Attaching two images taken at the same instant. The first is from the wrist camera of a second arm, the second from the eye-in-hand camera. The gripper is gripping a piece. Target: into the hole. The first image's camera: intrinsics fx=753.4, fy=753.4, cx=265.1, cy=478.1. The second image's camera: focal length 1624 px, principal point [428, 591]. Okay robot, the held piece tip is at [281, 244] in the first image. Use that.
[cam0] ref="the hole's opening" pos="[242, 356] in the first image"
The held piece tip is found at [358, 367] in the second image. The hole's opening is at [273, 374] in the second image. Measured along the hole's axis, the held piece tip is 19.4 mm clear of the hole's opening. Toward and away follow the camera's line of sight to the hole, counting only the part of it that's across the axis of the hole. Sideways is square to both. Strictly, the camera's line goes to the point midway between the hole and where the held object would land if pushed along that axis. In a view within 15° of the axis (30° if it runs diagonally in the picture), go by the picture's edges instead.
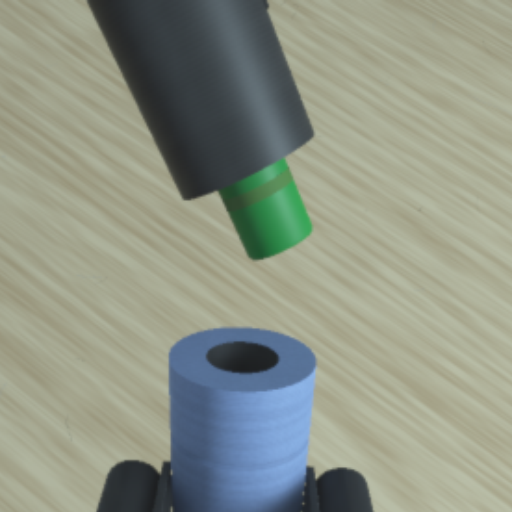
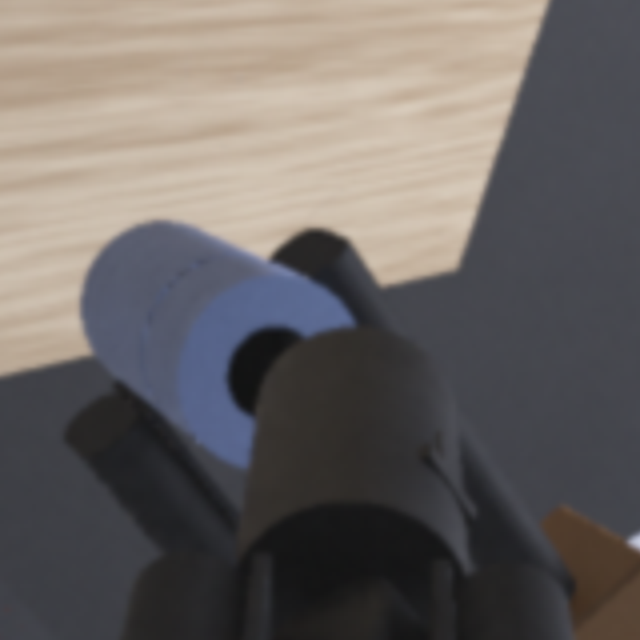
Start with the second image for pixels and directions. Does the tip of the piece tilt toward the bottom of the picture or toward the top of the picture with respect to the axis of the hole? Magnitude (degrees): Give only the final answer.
23 degrees up
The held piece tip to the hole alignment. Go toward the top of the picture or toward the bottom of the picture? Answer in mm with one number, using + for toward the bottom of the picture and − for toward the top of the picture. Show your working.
Tip at [358, 367], hole at [273, 374]
Gap along the axis ≈ 19.4 mm
Pushed straight in, it lands at [296, 333]
Its miss has a component of 46.6 px toward the top of the picture
Scale that way ≈ 7.7 px/mm
Offset = 46.6 / 7.7 = 6.1 mm
So: 6.1
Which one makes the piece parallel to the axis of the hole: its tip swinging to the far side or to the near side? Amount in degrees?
15 degrees to the near side
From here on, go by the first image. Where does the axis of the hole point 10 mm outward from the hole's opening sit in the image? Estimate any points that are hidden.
[244, 302]
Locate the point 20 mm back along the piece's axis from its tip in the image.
[228, 121]
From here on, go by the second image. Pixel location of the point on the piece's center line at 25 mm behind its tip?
[355, 469]
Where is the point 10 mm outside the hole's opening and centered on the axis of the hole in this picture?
[302, 392]
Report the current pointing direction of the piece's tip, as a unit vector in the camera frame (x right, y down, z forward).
[-0.02, -0.55, 0.83]
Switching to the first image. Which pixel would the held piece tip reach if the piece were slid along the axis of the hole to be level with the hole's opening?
[274, 352]
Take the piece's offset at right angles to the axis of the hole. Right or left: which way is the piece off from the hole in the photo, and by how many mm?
Right, 5.6 mm
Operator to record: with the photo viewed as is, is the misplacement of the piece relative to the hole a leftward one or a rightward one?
Rightward
